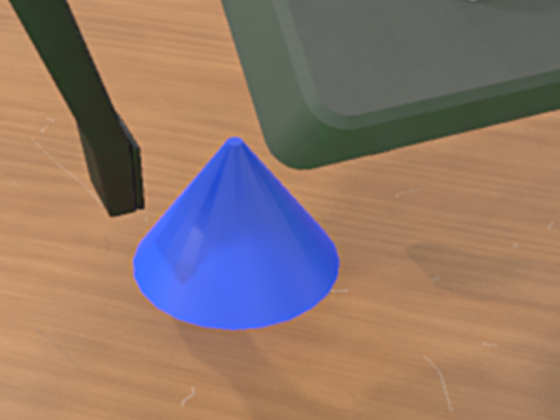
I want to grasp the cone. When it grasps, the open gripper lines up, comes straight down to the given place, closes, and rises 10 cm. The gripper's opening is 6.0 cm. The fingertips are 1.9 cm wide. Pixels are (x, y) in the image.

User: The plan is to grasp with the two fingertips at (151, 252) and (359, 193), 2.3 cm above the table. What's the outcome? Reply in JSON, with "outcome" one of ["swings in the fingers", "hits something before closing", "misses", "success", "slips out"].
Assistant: {"outcome": "slips out"}
